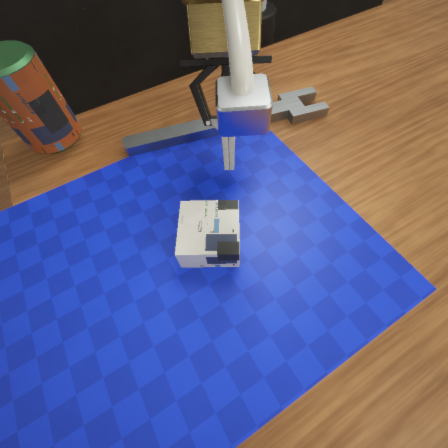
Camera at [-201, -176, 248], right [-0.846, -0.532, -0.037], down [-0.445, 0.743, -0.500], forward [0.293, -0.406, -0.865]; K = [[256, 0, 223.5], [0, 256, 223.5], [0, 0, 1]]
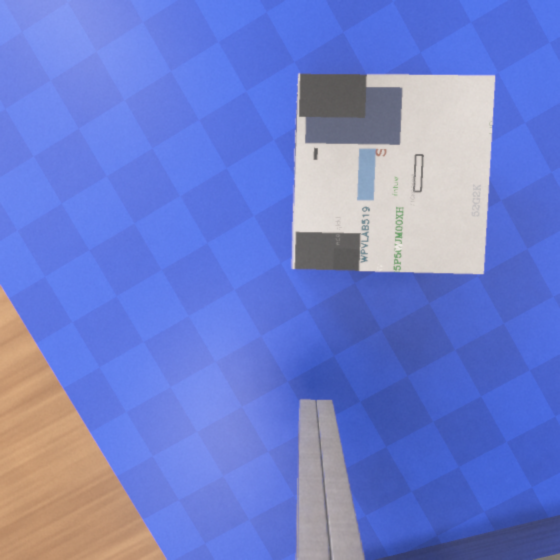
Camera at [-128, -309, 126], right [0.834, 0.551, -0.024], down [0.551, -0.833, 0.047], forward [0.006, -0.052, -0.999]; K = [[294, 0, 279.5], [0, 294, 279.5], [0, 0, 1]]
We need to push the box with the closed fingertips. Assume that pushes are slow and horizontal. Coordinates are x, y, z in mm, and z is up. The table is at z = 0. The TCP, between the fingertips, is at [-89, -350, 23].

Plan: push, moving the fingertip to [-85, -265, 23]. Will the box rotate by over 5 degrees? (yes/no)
yes

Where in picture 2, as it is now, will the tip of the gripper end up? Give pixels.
[460, 227]

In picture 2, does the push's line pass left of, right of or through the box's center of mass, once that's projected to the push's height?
Right of it

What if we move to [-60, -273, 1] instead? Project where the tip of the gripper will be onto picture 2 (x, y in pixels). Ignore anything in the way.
[468, 283]

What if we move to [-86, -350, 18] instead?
[320, 419]
